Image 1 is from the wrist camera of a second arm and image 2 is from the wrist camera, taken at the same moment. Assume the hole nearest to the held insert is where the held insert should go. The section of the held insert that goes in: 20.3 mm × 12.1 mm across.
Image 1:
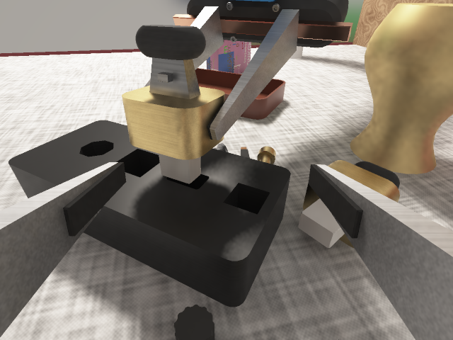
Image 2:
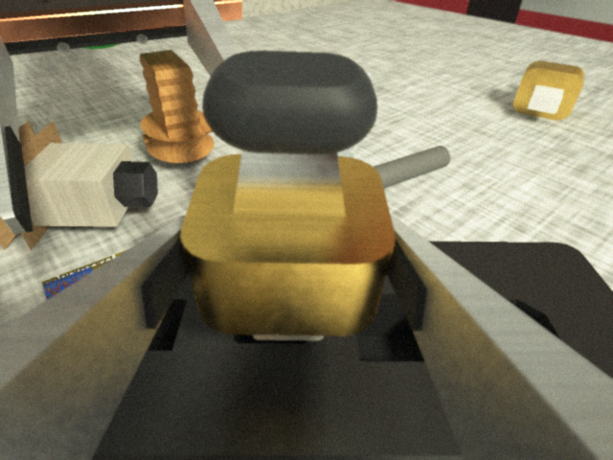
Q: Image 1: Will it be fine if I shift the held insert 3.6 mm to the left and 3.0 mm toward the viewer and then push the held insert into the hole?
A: Not yet. That move goes the wrong way. Swing the held insert's top 3 degrees toward the viewer, pivoting on its leading end. Move the held insert 3.6 mm to the right and 3.0 mm toward the viewer. Then guide it straight in.
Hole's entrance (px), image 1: (188,177)
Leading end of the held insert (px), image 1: (181,174)
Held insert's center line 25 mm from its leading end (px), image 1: (178,134)
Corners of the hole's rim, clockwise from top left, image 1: (165,178), (179,167), (210,176), (197,190)
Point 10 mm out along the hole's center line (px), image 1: (186,163)
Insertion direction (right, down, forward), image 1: [-0.01, 0.83, 0.56]
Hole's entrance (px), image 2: (272,324)
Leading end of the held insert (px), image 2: (288,323)
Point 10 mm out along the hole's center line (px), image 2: (271,301)
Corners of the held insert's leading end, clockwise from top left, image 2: (257,306), (320,307), (321,340), (254,339)
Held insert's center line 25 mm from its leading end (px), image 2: (289,266)
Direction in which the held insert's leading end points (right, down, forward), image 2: [-0.03, 0.74, 0.67]
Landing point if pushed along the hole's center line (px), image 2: (288,324)
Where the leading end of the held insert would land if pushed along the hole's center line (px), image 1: (181,175)

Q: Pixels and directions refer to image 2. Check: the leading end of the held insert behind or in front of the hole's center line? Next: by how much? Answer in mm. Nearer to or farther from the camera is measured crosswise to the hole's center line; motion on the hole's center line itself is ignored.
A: In front, 0.4 mm
